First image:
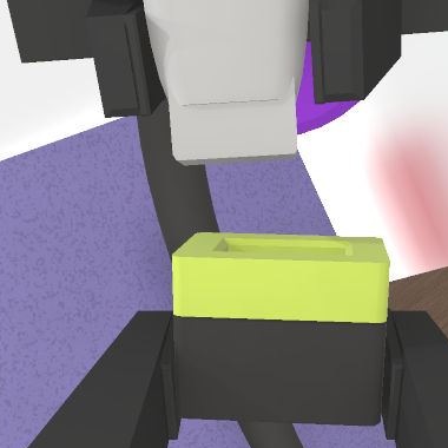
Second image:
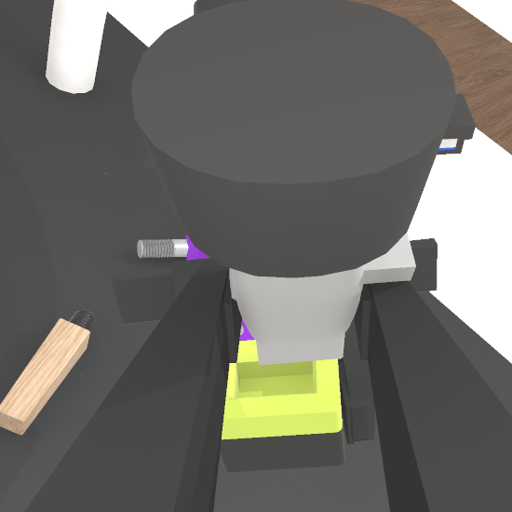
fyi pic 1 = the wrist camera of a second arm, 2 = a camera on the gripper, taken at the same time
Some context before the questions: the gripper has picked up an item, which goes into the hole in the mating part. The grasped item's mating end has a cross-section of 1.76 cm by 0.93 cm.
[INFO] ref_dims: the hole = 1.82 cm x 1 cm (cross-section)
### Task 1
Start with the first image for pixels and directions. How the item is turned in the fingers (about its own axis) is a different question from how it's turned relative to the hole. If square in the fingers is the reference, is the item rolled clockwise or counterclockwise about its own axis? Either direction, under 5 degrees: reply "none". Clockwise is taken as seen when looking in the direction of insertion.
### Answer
none

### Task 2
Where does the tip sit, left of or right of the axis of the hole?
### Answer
left

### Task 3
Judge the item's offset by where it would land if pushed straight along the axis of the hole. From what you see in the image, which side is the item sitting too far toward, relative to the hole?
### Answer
The left

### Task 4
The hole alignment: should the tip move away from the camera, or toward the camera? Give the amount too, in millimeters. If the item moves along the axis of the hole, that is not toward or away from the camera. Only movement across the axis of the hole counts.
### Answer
toward, 2.1 mm

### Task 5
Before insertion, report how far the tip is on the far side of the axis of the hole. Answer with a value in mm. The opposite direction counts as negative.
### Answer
2.1

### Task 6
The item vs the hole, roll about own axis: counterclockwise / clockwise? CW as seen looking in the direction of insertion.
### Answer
counterclockwise

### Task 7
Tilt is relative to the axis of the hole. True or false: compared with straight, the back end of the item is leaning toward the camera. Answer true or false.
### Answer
false

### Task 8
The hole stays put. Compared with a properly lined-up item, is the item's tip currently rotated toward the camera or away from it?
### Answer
The tip is rotated 9° toward the camera.

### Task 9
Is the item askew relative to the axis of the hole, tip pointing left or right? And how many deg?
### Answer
right, 4 degrees

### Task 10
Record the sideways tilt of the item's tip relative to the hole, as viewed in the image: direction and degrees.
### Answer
Right, 4°
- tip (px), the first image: (237, 159)
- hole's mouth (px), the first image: (284, 246)
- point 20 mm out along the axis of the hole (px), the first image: (287, 105)
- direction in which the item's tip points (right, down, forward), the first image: [0.06, 0.99, 0.15]
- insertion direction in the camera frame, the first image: [-0.02, 0.95, 0.30]
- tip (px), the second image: (299, 343)
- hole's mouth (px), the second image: (273, 375)
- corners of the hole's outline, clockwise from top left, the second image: (235, 360), (311, 355), (313, 390), (232, 395)
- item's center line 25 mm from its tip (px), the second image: (297, 272)
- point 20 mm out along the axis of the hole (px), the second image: (261, 317)
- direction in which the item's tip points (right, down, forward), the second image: [0.00, 0.61, 0.79]
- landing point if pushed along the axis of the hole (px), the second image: (304, 377)
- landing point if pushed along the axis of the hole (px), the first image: (237, 243)

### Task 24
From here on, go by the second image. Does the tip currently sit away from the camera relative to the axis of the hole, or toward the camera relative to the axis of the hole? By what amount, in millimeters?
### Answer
toward, 2.5 mm
